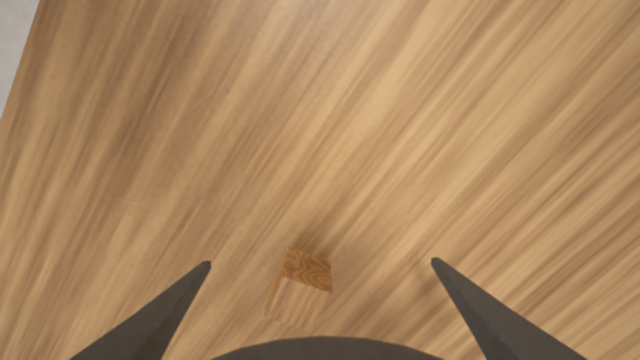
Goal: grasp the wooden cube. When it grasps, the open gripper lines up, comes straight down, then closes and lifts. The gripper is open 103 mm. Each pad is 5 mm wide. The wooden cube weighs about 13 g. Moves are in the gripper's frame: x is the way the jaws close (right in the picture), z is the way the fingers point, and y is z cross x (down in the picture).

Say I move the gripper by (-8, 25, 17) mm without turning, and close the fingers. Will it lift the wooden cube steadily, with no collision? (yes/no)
yes

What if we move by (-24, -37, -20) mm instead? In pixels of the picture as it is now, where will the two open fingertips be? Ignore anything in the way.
(107, 209) and (399, 205)

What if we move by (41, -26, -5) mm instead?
(294, 216) and (541, 213)

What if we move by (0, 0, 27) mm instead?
(229, 235) and (411, 232)

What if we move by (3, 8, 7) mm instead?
(225, 268) and (430, 265)

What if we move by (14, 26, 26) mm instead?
(258, 275) and (432, 272)
